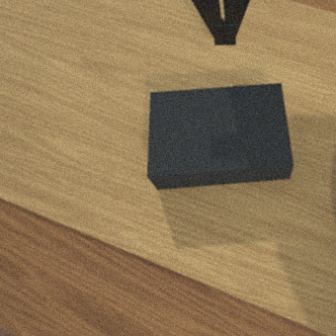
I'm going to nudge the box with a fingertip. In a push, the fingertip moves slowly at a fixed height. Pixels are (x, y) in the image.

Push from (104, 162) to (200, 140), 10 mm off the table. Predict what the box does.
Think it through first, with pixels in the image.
In the image, it goes mostly right.
The center of mass is at (220, 135).
The push's line passes through the center of mass.
Pushing right, through the center of mass, slides it with almost no turn.
Answer: It slides along with almost no turn.
